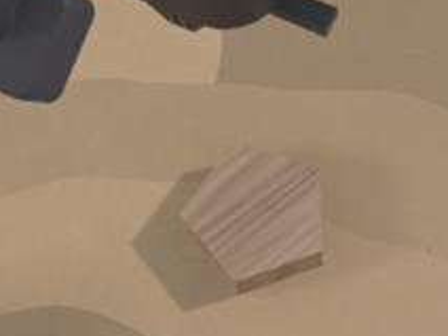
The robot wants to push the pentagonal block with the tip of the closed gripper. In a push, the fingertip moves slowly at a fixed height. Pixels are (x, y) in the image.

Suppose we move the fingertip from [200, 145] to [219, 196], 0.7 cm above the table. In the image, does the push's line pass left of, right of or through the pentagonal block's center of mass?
Left of it

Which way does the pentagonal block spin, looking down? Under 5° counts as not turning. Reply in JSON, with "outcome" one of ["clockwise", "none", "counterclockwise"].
{"outcome": "counterclockwise"}
